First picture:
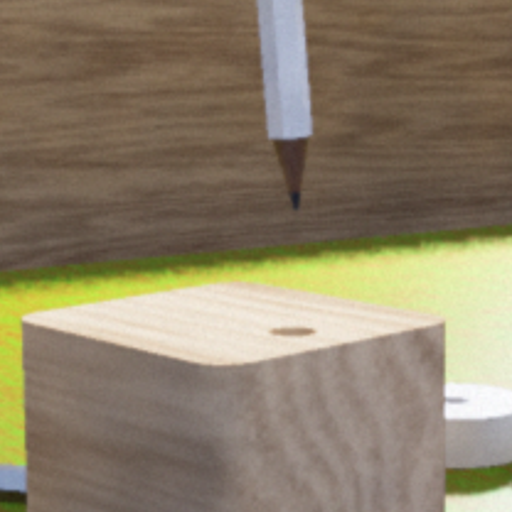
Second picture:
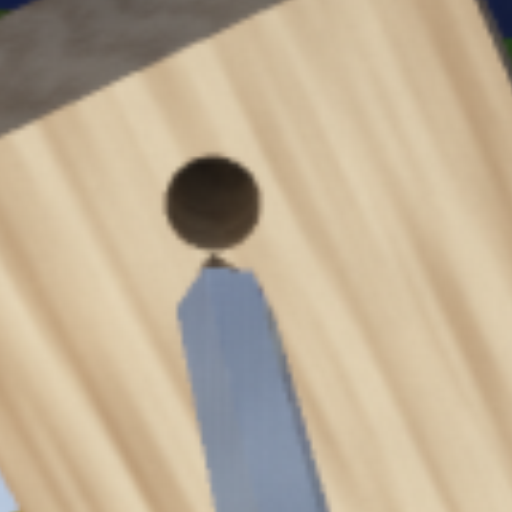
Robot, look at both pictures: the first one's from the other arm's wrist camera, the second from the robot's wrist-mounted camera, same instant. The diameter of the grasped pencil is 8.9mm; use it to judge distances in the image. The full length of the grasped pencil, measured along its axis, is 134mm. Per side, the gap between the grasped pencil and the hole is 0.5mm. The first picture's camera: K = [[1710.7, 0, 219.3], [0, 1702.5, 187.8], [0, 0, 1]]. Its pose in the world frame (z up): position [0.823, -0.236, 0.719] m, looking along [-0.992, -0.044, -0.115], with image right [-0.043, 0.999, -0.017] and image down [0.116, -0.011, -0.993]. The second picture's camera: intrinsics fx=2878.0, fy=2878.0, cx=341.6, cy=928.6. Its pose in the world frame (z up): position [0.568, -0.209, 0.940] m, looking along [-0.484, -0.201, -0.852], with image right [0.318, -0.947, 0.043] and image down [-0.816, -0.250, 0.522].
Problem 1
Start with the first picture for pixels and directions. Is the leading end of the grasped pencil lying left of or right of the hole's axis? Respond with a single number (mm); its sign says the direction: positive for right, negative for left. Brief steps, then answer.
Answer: Leading end at (296, 209), hole at (292, 331)
Gap along the axis ≈ 25.3 mm
Pushed straight in, it lands at (297, 334)
Its miss has a component of 4.8 px right
Scale that way ≈ 4.96 px/mm
Offset = 4.8 / 4.96 = 1.0 mm
=> 1.0
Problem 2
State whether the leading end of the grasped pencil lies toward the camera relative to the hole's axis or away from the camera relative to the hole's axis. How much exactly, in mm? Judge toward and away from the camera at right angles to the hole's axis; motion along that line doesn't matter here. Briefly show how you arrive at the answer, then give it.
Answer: The first picture: leading end at (296, 209), hole at (292, 331)
The second picture: leading end at (212, 258), hole at (213, 203)
Let g be the gap along the axis, d the offset away from the first picture's camera, and s the offset to the right in the first picture
s ≈ 1.0 mm
In the first picture it looks 24.3 mm out along the axis: 0.98 g + 0.2 d = 24.3
In the second picture it looks 5.0 mm out along the axis: 0.3 g + 0.91 d - 0.3 s = 5.0
Solving: g = 25.3 mm, d = -2.5 mm
=> toward, 2.5 mm
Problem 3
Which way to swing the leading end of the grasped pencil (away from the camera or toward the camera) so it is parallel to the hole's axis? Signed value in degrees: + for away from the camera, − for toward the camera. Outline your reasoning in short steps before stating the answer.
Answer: If it were straight, the grasped pencil would be seen about 83° from end-on
It's seen about 81° from end-on
Its tail end leans 83 - 81 = 2° toward the camera, so its leading end points away from the camera
=> -2
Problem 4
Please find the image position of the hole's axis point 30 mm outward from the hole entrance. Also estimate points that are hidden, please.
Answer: (291, 185)
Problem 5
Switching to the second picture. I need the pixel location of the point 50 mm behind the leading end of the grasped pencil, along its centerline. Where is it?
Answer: (259, 458)
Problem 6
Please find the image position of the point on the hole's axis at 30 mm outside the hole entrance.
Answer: (214, 302)
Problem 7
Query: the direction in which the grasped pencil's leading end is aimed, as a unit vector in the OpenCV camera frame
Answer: [-0.11, -0.52, 0.85]
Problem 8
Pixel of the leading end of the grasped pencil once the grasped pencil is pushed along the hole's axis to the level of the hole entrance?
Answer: (211, 177)
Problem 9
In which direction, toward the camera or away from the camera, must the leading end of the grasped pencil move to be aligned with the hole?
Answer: away
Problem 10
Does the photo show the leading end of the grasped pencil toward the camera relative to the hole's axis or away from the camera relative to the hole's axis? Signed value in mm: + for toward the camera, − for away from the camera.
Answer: 2.7
